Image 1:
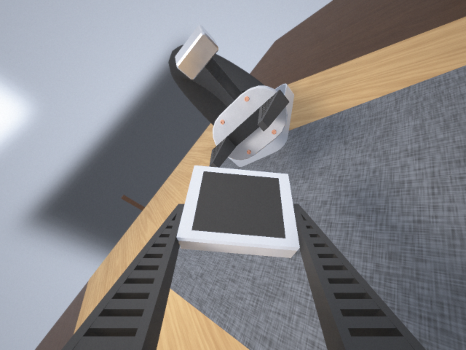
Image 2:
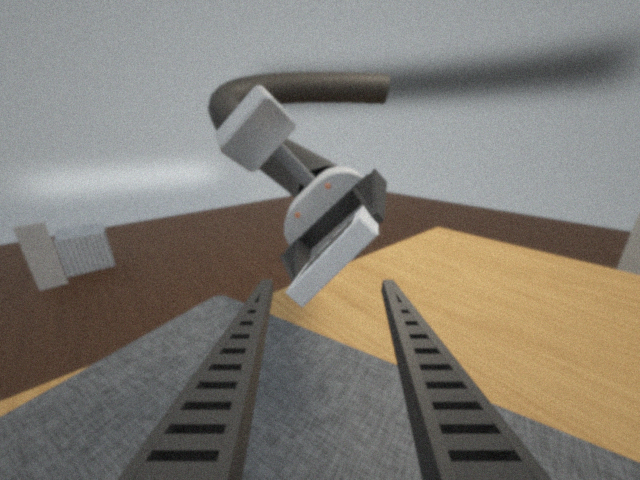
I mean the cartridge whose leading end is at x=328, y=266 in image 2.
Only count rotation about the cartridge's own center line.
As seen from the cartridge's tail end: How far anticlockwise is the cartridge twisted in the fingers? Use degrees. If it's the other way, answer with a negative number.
-4

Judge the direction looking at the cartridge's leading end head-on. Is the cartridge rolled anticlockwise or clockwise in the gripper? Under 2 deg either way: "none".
Anticlockwise
